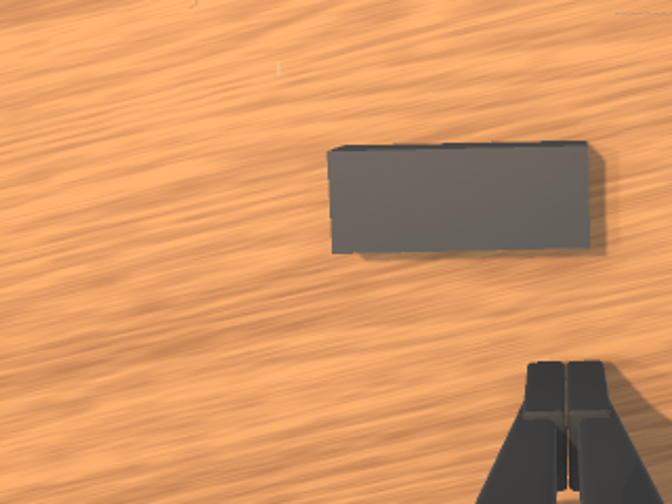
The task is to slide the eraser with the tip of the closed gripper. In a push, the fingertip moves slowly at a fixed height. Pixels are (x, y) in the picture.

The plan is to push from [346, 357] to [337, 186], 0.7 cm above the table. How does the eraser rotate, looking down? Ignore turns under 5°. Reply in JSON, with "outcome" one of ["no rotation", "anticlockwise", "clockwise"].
{"outcome": "clockwise"}
